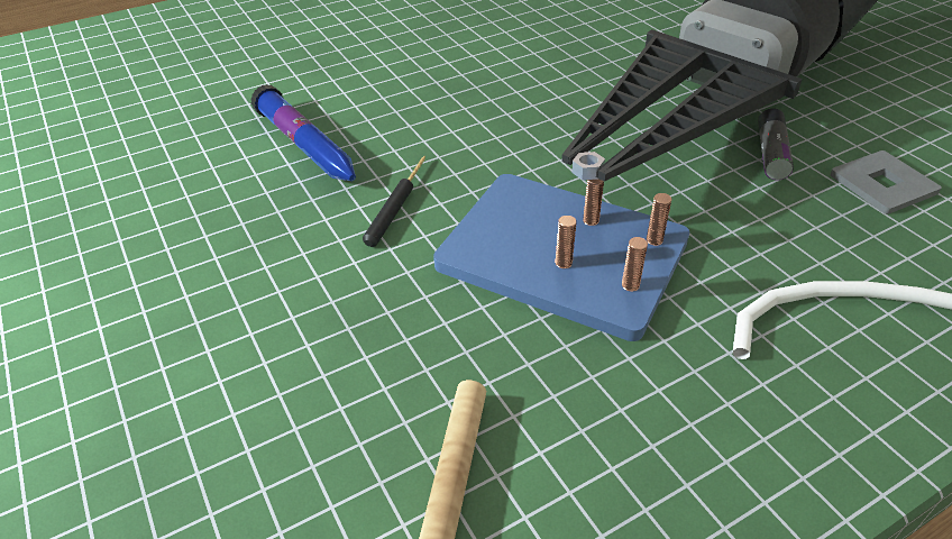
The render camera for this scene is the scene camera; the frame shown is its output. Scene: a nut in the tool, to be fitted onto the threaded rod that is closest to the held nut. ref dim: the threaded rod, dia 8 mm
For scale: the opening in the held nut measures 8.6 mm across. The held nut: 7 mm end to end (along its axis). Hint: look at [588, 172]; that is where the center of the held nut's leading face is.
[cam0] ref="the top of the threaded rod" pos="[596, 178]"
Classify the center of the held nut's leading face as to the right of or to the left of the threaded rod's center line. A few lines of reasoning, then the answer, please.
Leading end at [588, 172], threaded rod at [596, 178]
Gap along the axis ≈ 3.1 mm
Pushed straight on, it lands at [587, 177]
Its miss has a component of 8.6 px to the left
Scale that way ≈ 2.18 px/mm
Offset = 8.6 / 2.18 = 3.9 mm
So: Left
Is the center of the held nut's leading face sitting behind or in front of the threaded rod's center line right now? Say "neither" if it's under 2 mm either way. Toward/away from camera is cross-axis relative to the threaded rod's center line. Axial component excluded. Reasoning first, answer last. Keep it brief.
Leading end at [588, 172], threaded rod at [596, 178]
Gap along the axis ≈ 3.1 mm
Pushed straight on, it lands at [587, 177]
Its miss has a component of 0.1 px away from the viewer
Scale that way ≈ 1.28 px/mm
Offset = 0.1 / 1.28 = 0.1 mm
So: neither
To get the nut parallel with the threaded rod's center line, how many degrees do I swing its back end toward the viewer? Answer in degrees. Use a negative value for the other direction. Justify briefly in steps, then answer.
If it were straight, the nut would be seen about 54° from end-on
It's seen about 57° from end-on
Its back end leans 57 - 54 = 3° away from the viewer, so its leading end points toward the viewer
So: 3
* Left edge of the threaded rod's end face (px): [587, 177]
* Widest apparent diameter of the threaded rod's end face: 17 px
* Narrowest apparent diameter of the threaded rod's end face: 10 px
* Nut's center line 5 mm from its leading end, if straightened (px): [589, 163]
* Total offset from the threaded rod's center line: 4.0 mm
